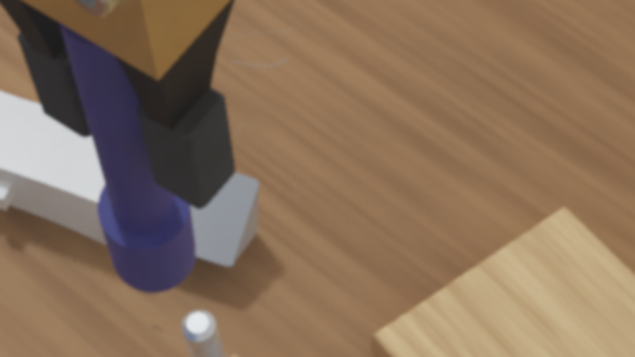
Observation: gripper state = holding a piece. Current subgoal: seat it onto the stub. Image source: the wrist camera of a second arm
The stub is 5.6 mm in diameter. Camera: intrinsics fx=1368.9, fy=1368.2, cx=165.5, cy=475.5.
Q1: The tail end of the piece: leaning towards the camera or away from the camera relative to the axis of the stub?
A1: Towards

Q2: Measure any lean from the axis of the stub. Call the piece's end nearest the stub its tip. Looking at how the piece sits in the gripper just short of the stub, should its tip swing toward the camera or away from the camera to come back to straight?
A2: Its tip should swing 6° toward the camera.

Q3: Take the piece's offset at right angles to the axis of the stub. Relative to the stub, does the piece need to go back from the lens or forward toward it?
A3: Forward toward the lens, 1.4 mm.

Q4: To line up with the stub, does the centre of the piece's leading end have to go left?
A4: No

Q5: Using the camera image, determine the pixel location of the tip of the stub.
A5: (197, 323)

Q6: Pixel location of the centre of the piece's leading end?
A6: (154, 253)

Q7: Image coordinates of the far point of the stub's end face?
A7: (194, 313)

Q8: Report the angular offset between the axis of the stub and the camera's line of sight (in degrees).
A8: 24

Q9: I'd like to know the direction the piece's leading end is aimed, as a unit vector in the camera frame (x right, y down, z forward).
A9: [0.07, 0.20, 0.98]

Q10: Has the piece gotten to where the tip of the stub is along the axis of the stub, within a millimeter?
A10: No

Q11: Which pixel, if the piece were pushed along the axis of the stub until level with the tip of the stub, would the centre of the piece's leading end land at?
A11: (178, 321)
